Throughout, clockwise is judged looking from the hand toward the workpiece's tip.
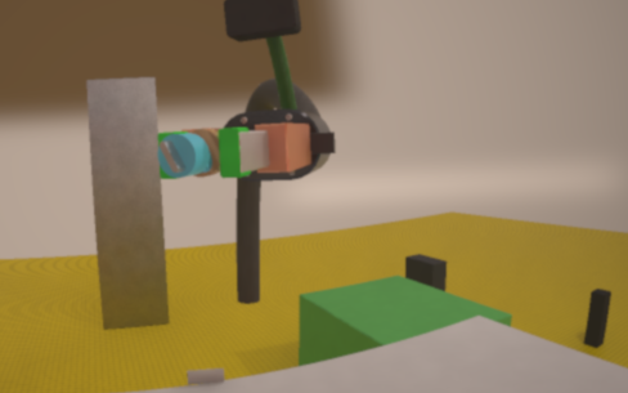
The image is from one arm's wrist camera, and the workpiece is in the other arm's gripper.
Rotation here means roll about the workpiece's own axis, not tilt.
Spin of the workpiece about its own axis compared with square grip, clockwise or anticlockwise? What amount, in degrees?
27.8° clockwise
